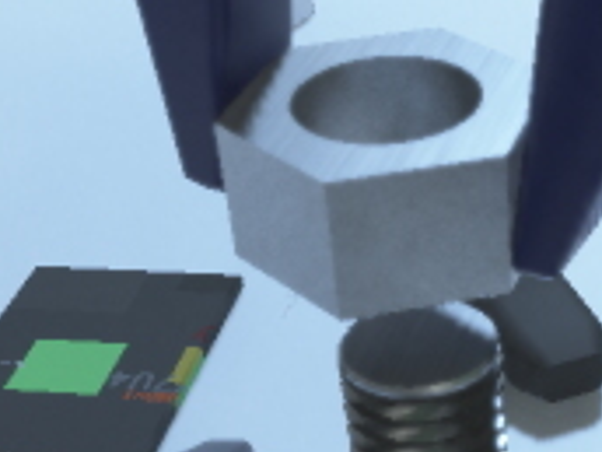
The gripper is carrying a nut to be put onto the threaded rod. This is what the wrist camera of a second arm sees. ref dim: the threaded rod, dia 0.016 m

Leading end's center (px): (398, 231)
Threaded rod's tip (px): (417, 341)
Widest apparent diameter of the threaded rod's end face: 153 px
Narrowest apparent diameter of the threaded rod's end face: 89 px
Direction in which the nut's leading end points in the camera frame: [0.03, 0.82, 0.57]
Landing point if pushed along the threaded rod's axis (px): (408, 330)
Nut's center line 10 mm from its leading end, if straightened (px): (388, 134)
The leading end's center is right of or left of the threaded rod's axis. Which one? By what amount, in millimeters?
Left, 1 mm
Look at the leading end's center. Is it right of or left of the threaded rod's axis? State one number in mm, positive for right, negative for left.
-1
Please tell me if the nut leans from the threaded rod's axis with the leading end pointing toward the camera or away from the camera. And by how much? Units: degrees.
Away, 0.5°
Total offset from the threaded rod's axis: 2 mm
